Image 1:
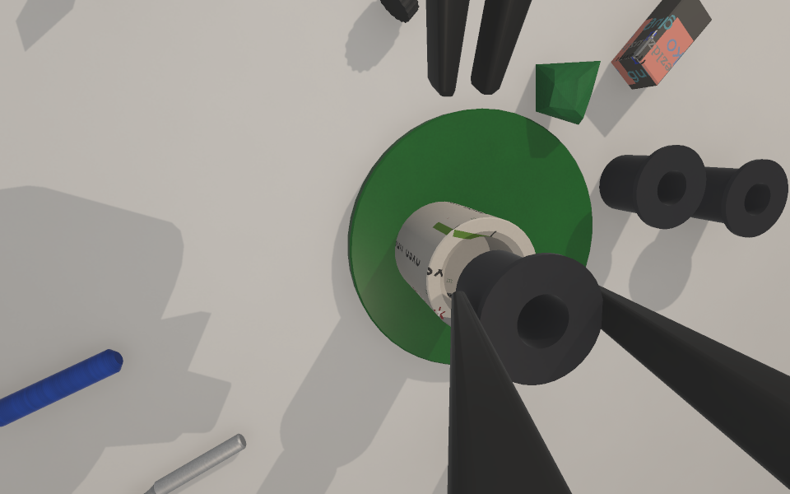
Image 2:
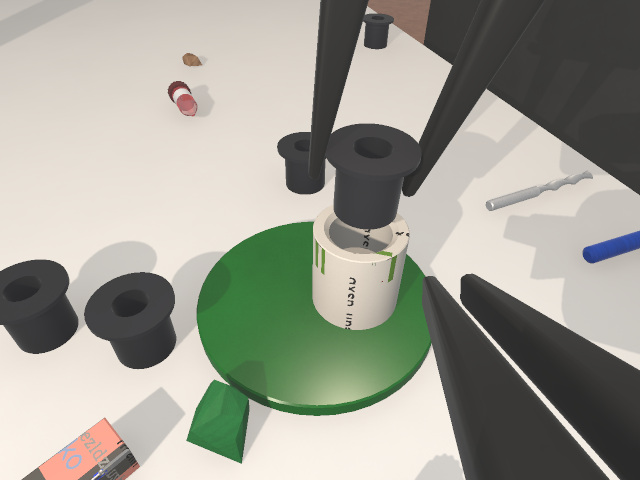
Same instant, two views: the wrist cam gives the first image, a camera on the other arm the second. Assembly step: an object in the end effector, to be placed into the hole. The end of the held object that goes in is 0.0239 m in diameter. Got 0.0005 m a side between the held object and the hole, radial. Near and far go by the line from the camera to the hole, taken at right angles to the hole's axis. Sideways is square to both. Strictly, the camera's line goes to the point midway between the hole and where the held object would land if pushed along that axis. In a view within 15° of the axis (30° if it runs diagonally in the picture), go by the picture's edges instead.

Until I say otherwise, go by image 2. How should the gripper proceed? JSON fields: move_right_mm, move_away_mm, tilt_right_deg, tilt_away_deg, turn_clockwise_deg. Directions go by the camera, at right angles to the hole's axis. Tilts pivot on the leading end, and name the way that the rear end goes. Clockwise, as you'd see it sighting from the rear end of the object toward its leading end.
{"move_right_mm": -0.6, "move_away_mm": -1.5, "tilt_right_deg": -1, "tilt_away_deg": 2, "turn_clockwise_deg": 0}
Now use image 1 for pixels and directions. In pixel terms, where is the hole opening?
[484, 277]
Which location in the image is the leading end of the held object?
[494, 290]
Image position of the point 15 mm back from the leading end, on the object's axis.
[519, 306]
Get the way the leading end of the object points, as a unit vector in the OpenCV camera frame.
[-0.23, -0.20, 0.95]
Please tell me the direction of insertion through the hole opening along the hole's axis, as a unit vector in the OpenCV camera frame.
[-0.24, -0.23, 0.94]
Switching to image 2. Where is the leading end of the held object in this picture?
[365, 208]
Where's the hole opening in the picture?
[361, 228]
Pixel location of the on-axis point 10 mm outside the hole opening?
[363, 207]
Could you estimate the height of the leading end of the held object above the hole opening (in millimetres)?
8.7
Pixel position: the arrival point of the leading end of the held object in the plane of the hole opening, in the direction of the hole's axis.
[363, 226]
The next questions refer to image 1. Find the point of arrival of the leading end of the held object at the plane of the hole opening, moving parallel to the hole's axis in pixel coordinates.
[481, 281]
